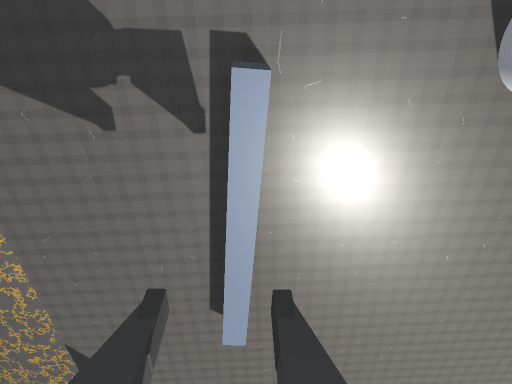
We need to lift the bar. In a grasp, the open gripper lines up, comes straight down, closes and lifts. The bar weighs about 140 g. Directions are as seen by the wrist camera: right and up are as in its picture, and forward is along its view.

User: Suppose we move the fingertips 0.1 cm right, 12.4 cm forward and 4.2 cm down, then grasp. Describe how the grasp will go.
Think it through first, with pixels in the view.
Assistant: Open fingertips: (210, 296) and (264, 297)
Their height above the table: 1.9 cm
Way in: clear.
The fingers overlap it by 1.2 cm from their tips.
Width at the pads: 2.1 cm
Once gripped, the pads press on it head-on.
Weight: about 140 g
Center of mass: (240, 230), 6.9 cm horizontally from the middle of where it's gripped
The pads can hold that.
Answer: It's held firmly, and lifts cleanly.

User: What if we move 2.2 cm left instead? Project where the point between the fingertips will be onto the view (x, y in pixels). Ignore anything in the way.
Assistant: (172, 300)

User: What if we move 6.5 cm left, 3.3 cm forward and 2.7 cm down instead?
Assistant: (112, 326)
